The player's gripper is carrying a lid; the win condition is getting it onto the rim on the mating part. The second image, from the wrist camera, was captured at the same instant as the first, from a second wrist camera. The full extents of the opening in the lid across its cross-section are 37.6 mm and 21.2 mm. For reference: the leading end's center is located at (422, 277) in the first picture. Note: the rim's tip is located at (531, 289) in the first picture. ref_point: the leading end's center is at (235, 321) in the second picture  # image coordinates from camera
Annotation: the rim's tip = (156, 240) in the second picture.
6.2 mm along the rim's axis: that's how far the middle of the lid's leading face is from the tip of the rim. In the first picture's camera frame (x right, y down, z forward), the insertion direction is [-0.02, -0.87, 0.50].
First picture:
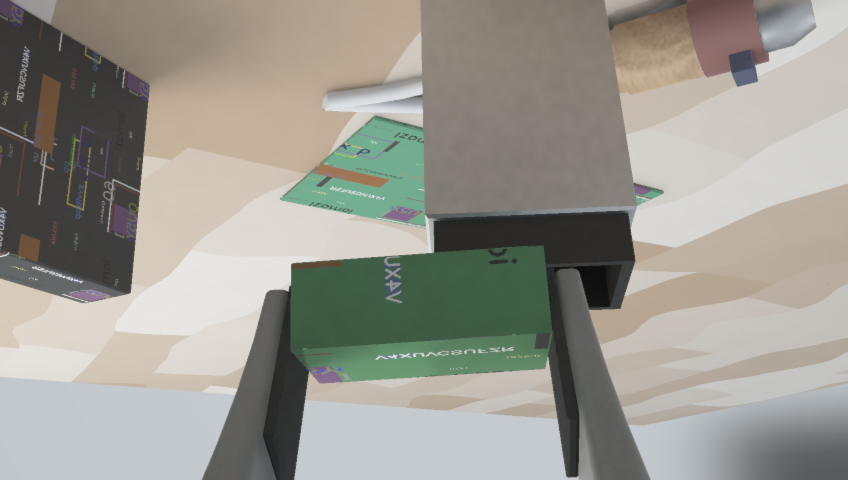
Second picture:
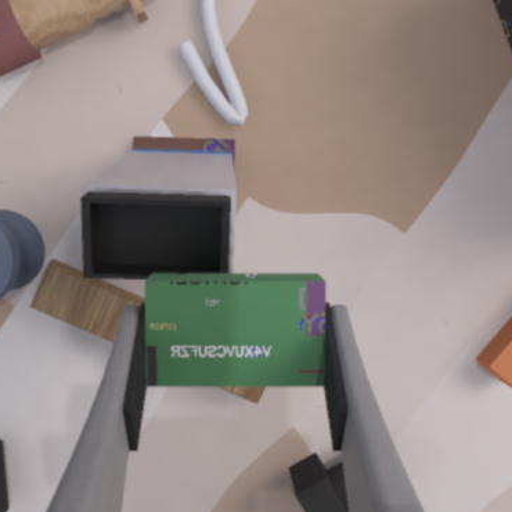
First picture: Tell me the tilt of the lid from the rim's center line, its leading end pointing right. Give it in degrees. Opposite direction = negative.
-1
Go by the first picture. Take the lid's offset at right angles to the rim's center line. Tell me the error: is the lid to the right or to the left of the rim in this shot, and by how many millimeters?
To the left, 20.0 millimeters
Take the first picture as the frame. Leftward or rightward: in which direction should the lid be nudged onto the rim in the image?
Rightward
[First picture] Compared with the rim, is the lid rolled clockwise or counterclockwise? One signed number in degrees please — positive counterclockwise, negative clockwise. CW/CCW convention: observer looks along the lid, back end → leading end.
2
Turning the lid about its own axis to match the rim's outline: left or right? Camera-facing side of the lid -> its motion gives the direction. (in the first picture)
right
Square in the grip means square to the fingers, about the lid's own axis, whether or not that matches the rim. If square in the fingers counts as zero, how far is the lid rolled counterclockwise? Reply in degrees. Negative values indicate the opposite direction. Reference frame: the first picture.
0
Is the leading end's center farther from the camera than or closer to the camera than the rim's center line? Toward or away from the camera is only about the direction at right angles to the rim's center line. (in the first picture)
closer
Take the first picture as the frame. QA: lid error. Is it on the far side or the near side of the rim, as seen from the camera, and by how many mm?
Near side, 19.3 mm
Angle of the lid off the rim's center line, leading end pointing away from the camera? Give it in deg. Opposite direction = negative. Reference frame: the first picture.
-8
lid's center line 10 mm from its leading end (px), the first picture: (425, 333)
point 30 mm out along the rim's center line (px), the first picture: (544, 439)
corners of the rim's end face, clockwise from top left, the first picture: (434, 268), (635, 260), (620, 309), (438, 315)
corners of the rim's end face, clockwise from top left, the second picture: (80, 197), (231, 202), (228, 281), (83, 278)
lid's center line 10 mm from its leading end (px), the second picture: (235, 330)
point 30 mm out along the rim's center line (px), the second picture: (141, 273)
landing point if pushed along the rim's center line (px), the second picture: (234, 313)
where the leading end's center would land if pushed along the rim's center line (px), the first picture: (421, 246)
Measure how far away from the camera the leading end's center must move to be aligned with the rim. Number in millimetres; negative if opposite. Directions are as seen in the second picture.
-16.2
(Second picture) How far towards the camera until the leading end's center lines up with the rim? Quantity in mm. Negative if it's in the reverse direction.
16.2
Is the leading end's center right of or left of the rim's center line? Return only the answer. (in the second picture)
right
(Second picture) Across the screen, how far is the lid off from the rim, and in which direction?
22.6 mm to the right
